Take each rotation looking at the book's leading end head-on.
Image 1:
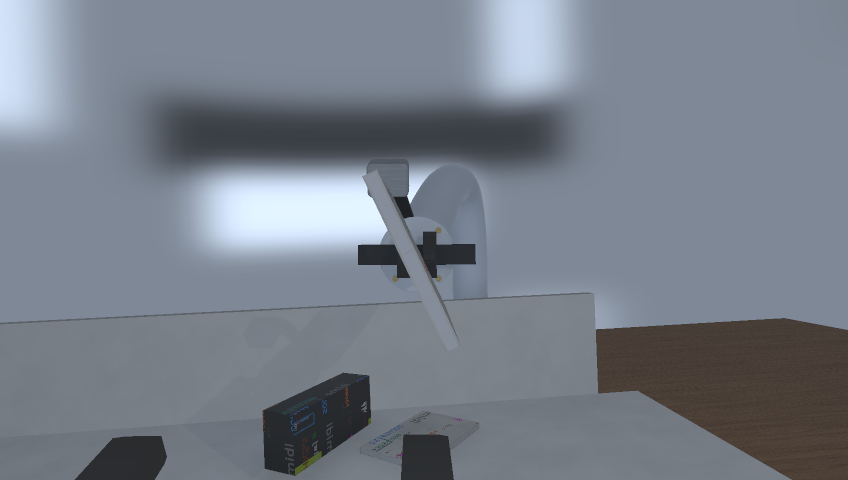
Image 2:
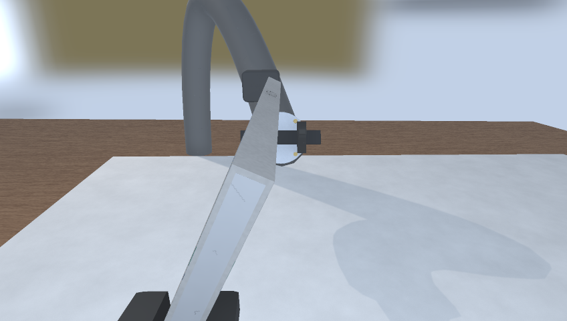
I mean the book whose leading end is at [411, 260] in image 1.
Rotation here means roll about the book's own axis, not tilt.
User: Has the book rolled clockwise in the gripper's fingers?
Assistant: no
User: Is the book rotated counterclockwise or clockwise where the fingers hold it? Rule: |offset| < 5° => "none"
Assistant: counterclockwise
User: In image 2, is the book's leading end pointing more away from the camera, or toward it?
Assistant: away
